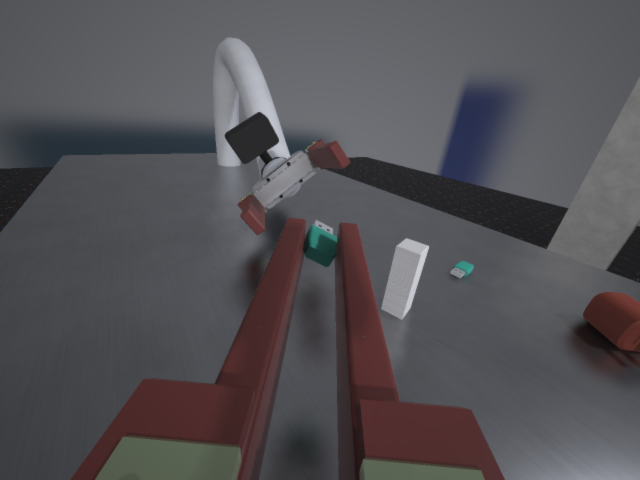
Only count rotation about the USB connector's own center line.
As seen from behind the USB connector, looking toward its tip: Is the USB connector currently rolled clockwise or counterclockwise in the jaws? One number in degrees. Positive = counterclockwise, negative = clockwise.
-24

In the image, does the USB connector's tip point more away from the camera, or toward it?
away
